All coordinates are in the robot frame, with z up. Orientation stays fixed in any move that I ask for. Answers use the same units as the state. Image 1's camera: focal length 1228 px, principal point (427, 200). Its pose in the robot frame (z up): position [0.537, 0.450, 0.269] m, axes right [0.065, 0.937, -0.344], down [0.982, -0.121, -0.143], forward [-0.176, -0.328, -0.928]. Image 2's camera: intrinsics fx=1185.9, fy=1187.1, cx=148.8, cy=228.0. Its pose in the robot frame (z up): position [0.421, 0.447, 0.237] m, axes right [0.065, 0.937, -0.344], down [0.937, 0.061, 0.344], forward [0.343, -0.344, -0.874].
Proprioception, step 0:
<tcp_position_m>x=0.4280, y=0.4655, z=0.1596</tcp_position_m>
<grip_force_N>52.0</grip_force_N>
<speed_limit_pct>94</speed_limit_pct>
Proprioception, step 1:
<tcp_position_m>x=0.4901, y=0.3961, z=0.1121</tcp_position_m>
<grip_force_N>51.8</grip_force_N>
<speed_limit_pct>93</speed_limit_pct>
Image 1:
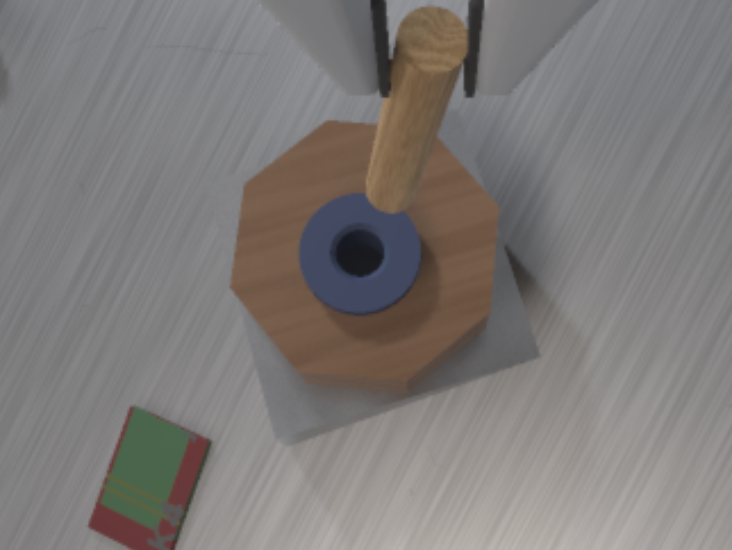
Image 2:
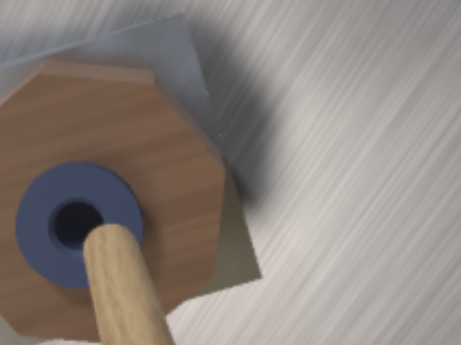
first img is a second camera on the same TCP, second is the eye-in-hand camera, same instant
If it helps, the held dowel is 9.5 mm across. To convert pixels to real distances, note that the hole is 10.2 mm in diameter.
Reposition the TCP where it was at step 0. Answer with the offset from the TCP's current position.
x=-0.0621, y=0.0694, z=0.0475
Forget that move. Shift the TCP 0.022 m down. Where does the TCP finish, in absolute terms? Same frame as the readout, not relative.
x=0.4901, y=0.3961, z=0.0901
